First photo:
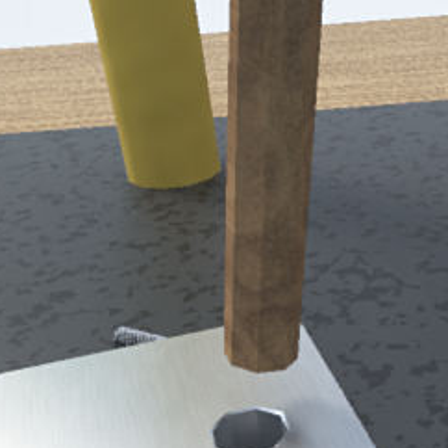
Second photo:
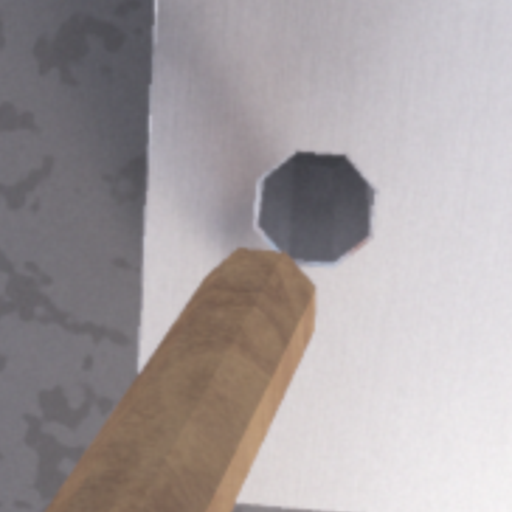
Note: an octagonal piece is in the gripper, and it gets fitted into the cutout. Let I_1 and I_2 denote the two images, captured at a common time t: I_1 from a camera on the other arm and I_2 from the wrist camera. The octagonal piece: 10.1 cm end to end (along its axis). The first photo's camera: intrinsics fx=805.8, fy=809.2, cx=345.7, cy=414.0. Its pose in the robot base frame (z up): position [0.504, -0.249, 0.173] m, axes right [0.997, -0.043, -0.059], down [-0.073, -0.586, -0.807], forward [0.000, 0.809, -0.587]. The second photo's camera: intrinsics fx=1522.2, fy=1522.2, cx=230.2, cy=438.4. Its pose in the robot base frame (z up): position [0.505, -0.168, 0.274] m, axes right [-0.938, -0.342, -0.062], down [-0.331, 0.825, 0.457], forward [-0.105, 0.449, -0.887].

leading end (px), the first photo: [260, 355]
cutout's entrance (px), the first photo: [249, 429]
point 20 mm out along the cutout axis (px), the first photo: [237, 355]
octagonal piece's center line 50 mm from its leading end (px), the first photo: [270, 134]
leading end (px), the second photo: [260, 303]
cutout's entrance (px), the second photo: [315, 209]
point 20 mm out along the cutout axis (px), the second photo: [314, 258]
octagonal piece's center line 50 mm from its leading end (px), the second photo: [167, 466]
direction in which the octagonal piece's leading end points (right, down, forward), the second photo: [0.23, -0.45, 0.87]
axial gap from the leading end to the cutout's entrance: 12.6 mm
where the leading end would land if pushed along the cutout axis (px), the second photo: [264, 270]
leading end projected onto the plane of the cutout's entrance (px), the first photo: [267, 399]
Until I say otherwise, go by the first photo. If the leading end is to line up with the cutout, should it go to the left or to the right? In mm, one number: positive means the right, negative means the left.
-5.2
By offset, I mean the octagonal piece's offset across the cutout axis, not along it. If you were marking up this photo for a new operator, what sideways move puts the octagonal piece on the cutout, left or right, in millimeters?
Left, 5.2 mm
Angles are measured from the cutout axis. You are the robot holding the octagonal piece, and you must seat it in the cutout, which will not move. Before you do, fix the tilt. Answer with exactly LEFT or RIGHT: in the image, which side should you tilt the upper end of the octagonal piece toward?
LEFT
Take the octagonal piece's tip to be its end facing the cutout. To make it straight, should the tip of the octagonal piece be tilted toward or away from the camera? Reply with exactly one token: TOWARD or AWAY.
AWAY
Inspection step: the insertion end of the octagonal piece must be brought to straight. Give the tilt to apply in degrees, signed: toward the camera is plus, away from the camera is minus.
-2.0°
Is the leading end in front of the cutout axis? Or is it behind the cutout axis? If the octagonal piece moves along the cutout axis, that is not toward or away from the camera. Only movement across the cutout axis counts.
behind
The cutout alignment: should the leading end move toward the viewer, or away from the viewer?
toward
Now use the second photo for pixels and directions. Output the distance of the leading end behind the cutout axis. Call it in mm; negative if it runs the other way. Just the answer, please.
+10.1
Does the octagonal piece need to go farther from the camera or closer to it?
Closer to the camera, by 10.1 mm.
